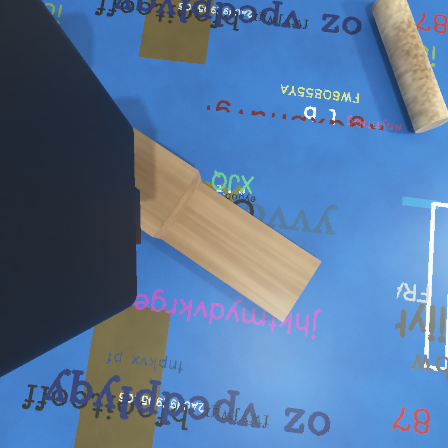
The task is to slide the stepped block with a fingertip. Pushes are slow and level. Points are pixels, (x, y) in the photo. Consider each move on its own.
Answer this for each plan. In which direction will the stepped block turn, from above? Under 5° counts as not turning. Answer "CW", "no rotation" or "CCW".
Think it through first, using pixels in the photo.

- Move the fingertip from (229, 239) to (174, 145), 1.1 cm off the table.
Center of mass: (162, 196)
Looking along the push, its line passes 2.4 cm right of the center of mass.
Pushing on the right turns it counterclockwise.
Answer: CCW

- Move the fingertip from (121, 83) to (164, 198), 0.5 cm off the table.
Center of mass: (162, 196)
The line of the push goes through the center of mass.
The fingertip meets that side 56° from head-on, so it slides along it, and the force ends up right of the center of mass.
That turns it counterclockwise.
Answer: CCW

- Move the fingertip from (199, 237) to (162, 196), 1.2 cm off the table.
Center of mass: (162, 196)
The line of the push goes through the center of mass.
That leaves almost no lever to turn it.
Answer: no rotation

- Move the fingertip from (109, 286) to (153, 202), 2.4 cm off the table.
Center of mass: (162, 196)
Looking along the push, its line passes 0.1 cm left of the center of mass.
That leaves almost no lever to turn it.
Answer: no rotation

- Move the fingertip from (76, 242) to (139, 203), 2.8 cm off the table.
Center of mass: (162, 196)
The line of the push goes through the center of mass.
That leaves almost no lever to turn it.
Answer: no rotation

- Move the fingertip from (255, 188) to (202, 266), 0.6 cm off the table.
Center of mass: (162, 196)
Looking along the push, its line passes 4.7 cm left of the center of mass.
Pushing on the left turns it clockwise.
Answer: CW
